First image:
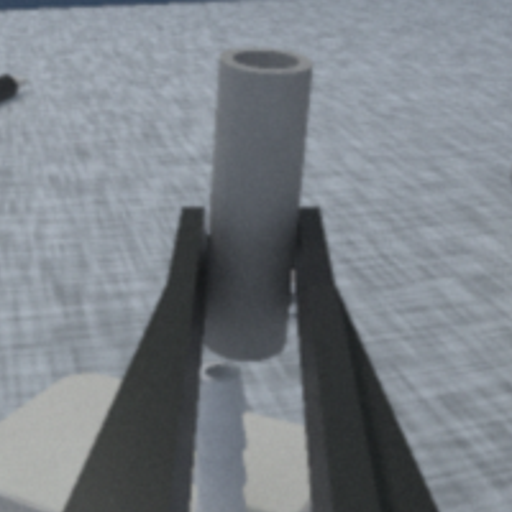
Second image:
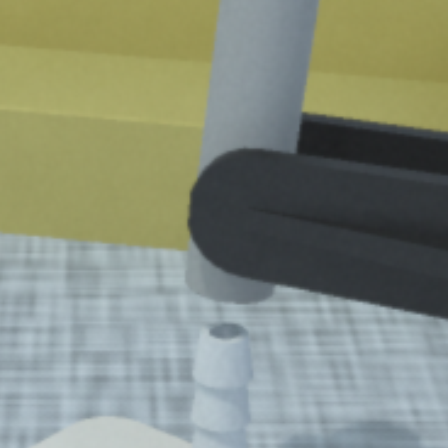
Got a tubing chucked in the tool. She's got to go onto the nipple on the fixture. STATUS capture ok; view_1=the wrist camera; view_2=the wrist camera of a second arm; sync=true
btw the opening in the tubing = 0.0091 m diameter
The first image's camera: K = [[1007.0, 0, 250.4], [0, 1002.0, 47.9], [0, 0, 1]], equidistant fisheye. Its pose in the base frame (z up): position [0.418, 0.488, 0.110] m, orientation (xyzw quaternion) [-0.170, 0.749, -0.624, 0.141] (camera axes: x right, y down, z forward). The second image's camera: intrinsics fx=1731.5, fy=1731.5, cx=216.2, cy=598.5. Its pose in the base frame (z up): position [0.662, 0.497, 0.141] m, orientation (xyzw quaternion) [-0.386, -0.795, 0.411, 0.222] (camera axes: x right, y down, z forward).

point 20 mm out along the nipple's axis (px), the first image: [217, 251]
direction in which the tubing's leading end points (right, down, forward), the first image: [-0.07, 0.96, 0.26]

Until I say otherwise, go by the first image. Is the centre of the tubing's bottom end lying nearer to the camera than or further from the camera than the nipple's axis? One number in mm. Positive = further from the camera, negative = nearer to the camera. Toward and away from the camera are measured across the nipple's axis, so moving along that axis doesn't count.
0.3
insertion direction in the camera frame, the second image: [-0.04, 0.83, 0.56]

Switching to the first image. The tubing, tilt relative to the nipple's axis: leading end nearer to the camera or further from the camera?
further

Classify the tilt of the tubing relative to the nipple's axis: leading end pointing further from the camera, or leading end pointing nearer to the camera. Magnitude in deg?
further, 5°
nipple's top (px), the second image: [224, 332]
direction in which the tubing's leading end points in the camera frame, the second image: [-0.13, 0.85, 0.52]
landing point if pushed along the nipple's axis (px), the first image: [244, 370]
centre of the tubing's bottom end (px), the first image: [244, 340]
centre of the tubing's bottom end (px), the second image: [228, 287]
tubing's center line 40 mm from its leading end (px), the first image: [263, 89]

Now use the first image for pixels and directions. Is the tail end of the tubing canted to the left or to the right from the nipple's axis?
right

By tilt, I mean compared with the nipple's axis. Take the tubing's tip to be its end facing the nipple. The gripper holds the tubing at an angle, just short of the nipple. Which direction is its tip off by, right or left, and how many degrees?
Left, 4 degrees
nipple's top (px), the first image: [218, 371]
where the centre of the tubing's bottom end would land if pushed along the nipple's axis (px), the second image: [227, 321]

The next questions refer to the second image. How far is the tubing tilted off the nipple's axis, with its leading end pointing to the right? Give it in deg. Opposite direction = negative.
-5

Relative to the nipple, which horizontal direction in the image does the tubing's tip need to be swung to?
Right
